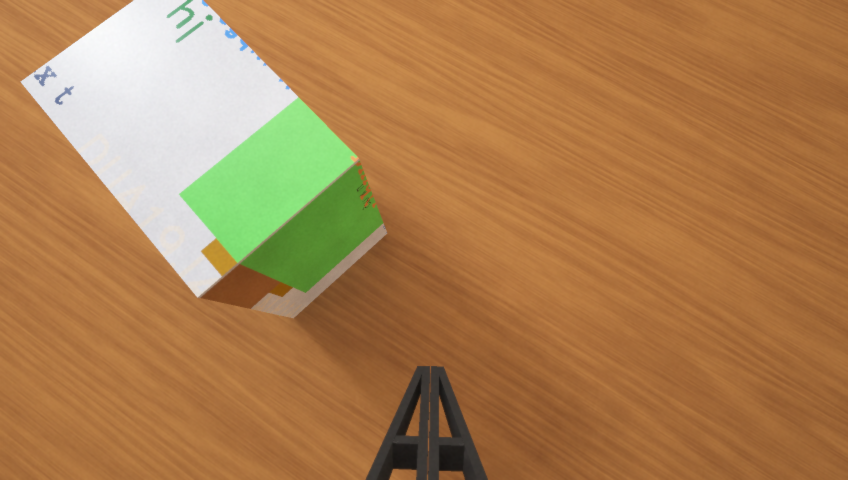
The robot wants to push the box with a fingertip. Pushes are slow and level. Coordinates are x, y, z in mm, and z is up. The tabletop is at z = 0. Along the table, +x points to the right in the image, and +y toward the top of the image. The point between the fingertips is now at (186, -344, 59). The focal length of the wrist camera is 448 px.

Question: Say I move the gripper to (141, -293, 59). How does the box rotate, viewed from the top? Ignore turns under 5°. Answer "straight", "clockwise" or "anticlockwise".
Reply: straight
